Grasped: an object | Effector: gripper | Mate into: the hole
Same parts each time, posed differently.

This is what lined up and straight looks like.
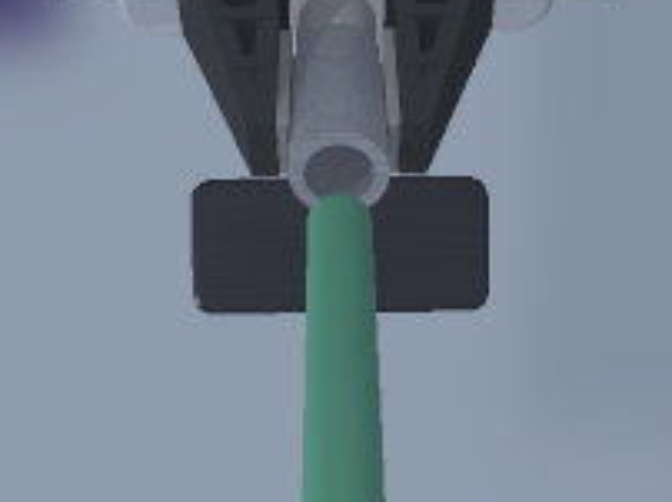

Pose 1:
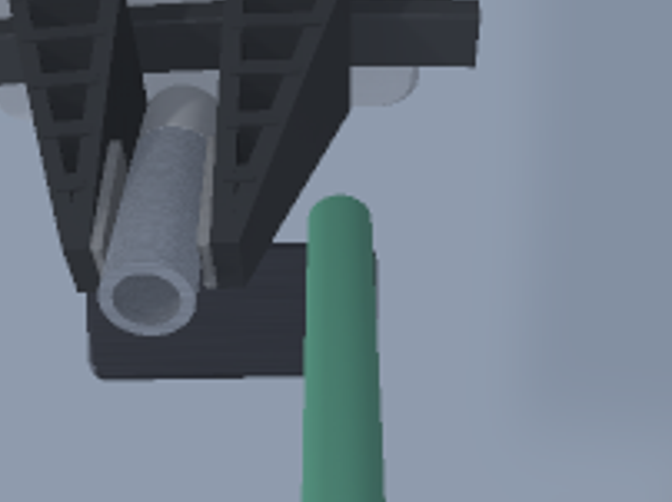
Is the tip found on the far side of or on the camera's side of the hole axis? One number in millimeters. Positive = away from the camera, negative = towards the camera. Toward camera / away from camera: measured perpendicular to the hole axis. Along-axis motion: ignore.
-17.2

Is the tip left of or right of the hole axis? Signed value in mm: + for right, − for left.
23.9

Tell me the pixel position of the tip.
(339, 220)

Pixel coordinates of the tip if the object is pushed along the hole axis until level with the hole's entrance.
(339, 218)

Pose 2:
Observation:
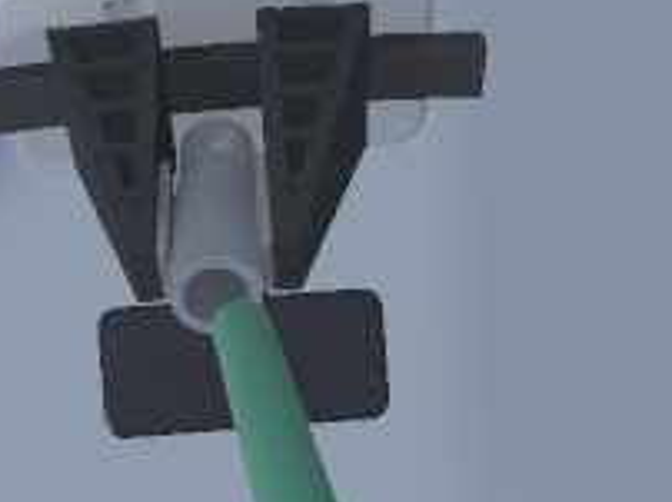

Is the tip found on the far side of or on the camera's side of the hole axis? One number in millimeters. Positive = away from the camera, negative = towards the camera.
-1.3

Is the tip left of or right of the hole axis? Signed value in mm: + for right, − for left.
3.4

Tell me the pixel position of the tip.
(241, 326)

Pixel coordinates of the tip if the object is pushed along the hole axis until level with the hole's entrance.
(239, 287)

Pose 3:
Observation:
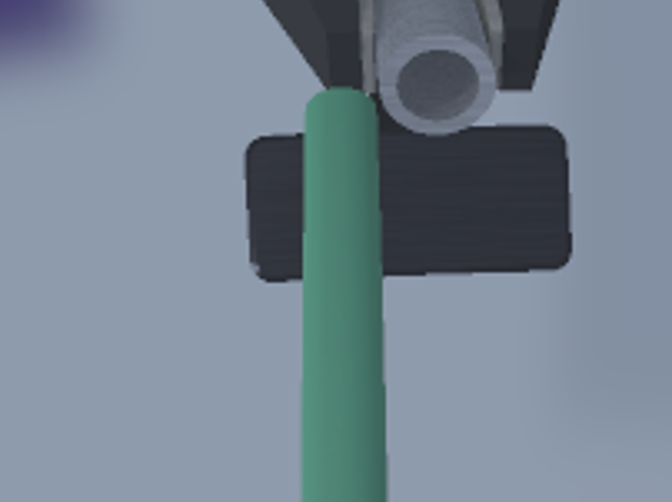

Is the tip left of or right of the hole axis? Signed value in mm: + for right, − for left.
-11.1

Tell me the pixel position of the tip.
(340, 110)

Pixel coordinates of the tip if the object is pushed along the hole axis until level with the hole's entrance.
(340, 93)

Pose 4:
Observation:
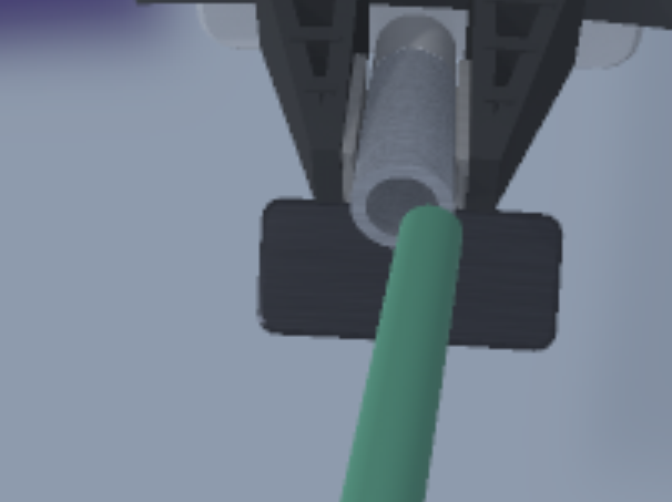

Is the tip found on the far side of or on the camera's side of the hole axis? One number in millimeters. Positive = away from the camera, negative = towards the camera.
-0.1

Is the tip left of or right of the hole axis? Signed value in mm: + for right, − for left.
3.9

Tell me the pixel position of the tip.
(431, 231)

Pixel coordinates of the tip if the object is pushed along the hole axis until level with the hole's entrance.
(432, 209)

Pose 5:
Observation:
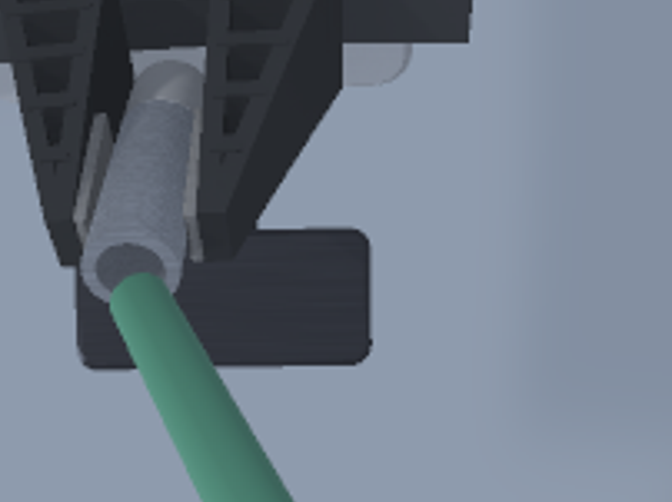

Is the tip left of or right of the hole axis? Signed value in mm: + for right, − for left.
2.0

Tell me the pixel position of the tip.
(139, 300)

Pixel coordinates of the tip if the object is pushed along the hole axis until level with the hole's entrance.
(144, 274)
